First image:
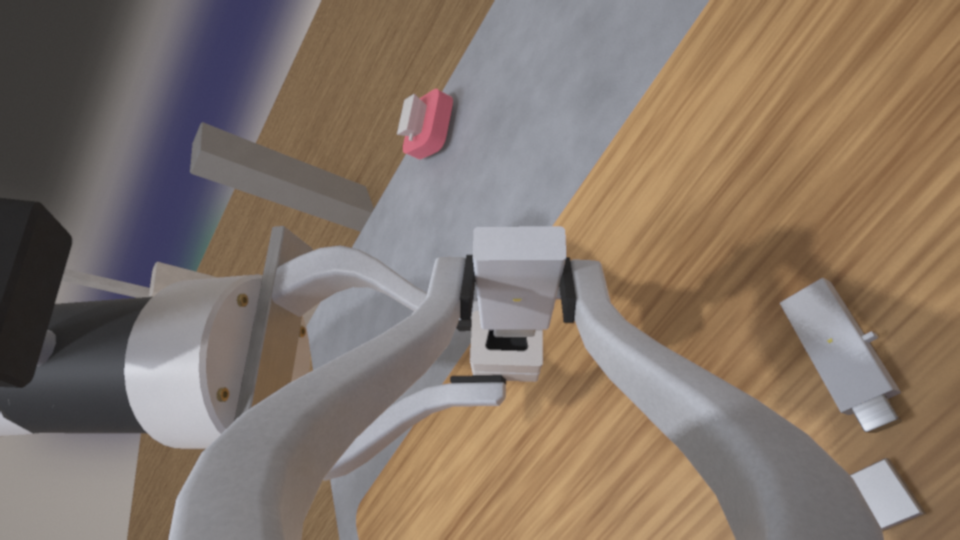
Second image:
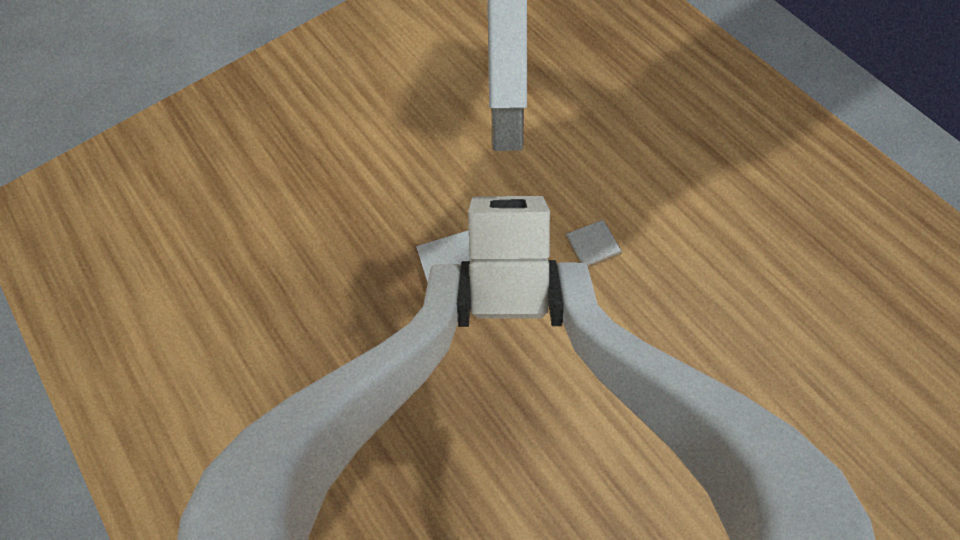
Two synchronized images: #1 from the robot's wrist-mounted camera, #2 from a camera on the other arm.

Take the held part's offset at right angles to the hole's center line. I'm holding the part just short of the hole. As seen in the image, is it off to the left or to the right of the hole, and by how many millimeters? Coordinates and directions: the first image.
To the right, 2.1 mm
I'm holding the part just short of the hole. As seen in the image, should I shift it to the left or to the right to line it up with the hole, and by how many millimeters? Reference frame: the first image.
To the left, 2.1 mm
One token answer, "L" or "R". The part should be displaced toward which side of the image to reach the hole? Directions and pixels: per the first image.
L
